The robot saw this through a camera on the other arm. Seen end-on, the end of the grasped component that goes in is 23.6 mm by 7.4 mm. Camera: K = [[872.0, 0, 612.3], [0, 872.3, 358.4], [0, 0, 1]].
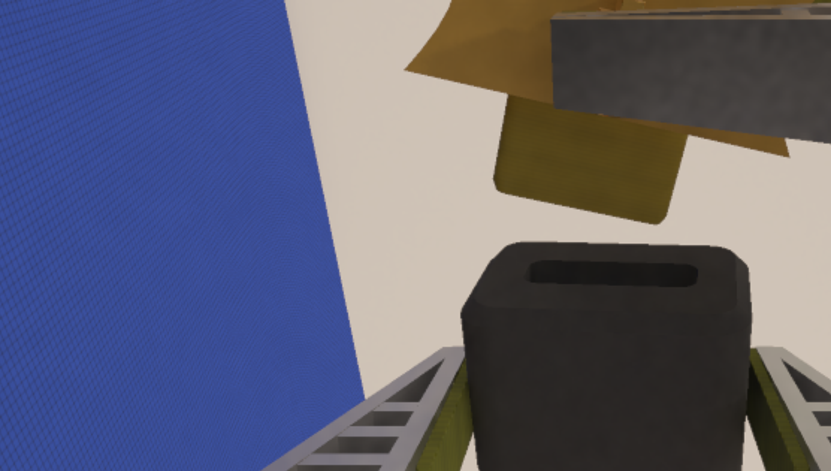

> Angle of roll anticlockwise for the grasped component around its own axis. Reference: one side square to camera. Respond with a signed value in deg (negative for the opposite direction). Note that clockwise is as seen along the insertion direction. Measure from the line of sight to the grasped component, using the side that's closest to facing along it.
5

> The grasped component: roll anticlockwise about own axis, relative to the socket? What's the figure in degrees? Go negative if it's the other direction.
10

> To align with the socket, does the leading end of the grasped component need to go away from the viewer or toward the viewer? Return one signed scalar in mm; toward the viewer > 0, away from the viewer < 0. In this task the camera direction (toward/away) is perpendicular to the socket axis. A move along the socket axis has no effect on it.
-1.6

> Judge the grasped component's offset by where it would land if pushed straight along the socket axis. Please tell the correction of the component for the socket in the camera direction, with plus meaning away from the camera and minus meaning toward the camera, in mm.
+1.6 mm
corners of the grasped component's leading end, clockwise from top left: [497, 178], [655, 211], [661, 226], [494, 192]
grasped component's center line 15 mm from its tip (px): [603, 89]
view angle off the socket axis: 67°
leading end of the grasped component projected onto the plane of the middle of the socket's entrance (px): [581, 278]
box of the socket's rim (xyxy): [520, 259, 698, 287]
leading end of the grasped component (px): [578, 202]
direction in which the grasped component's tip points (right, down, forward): [-0.23, 0.88, 0.42]
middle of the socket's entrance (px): [611, 273]
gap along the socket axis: 11.2 mm

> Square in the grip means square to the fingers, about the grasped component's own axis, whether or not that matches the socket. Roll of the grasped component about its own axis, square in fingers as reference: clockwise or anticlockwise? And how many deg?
9° anticlockwise

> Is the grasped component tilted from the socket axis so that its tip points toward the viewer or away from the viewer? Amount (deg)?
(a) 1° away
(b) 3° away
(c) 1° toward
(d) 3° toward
d

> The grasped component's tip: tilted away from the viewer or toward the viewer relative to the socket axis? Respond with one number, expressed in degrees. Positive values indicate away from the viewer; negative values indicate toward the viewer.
-3

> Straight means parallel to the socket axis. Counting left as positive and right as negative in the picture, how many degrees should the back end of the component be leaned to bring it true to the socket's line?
14°

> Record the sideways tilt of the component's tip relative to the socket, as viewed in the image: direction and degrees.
Left, 14°
